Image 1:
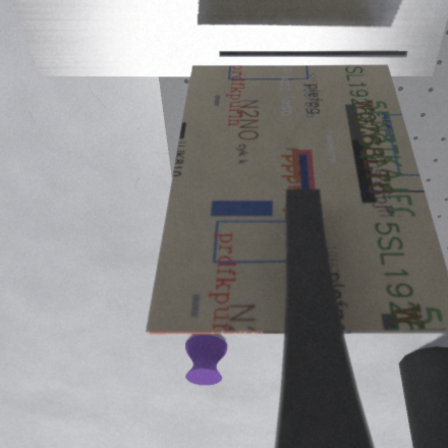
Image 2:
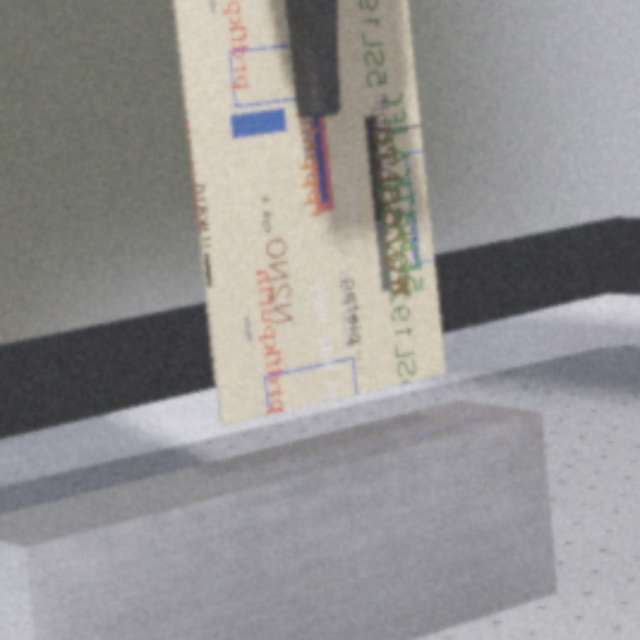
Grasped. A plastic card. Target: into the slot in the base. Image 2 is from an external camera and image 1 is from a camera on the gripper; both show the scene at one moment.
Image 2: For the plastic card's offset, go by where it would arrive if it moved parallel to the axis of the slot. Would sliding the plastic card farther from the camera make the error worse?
No
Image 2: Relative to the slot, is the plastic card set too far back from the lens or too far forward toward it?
Too far forward toward the lens, 1.9 mm.
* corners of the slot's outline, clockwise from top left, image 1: (222, 51), (403, 51), (402, 56), (223, 56)
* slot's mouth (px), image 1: (312, 54)
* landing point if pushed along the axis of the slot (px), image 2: (342, 451)
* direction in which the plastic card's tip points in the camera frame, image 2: [0.10, 0.99, 0.07]
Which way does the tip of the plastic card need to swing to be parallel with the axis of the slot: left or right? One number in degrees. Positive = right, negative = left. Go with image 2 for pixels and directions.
-1
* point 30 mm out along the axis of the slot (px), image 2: (364, 297)
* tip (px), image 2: (336, 399)
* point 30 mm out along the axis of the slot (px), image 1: (319, 116)
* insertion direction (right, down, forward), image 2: [0.08, 0.99, 0.10]
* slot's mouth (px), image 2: (378, 445)
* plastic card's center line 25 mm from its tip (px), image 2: (323, 274)
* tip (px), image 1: (289, 65)
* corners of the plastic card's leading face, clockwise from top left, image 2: (226, 424), (437, 375), (440, 375), (228, 424)
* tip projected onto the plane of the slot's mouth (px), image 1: (288, 45)
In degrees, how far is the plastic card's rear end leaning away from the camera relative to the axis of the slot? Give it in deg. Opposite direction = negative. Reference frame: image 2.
1
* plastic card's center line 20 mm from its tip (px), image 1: (292, 107)
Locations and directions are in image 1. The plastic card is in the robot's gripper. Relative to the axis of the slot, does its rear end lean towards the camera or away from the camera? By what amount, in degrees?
1° towards
